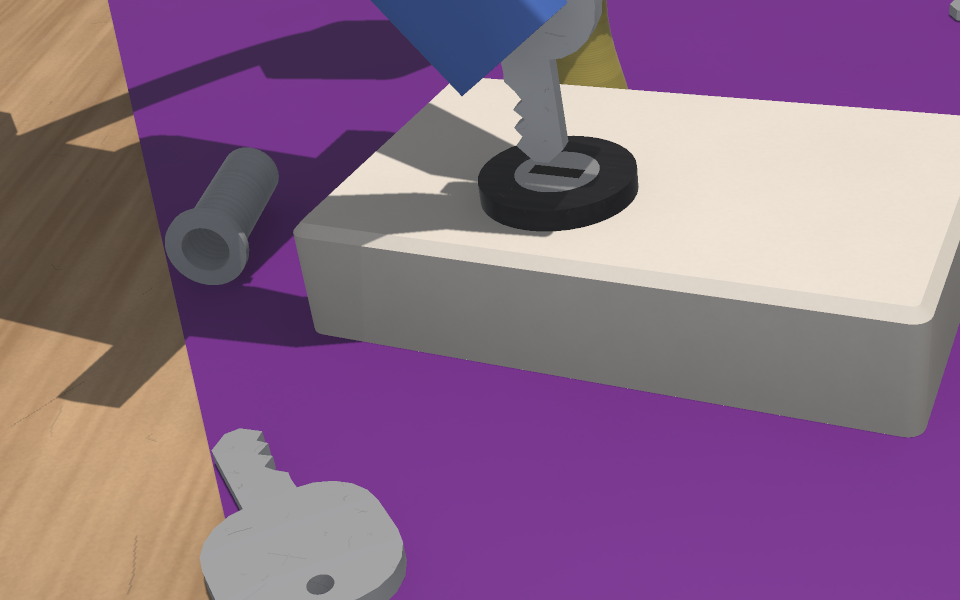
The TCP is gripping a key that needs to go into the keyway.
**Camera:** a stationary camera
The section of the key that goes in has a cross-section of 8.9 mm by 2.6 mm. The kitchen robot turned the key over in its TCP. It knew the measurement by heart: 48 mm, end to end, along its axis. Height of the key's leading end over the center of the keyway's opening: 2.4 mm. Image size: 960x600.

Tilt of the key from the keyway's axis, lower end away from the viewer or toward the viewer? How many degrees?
5.3° away

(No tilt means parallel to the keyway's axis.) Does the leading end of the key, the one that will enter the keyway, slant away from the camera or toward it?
away

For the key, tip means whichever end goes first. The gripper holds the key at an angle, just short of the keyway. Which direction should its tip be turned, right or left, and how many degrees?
Left, 2.7 degrees

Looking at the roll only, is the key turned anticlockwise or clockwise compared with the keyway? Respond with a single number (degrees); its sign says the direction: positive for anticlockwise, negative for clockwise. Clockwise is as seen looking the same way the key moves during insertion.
1.5

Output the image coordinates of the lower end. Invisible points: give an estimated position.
x=544, y=158

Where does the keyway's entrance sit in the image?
x=556, y=171

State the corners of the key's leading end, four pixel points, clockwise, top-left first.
x=539, y=153, x=553, y=154, x=548, y=162, x=534, y=161

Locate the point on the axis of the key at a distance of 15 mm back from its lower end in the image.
x=531, y=82

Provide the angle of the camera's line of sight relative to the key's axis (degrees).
58.1

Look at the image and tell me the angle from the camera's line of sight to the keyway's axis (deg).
62.8

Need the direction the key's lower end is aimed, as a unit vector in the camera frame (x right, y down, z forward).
[0.17, 0.78, 0.61]

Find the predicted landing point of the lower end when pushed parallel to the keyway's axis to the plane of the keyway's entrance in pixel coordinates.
x=545, y=170
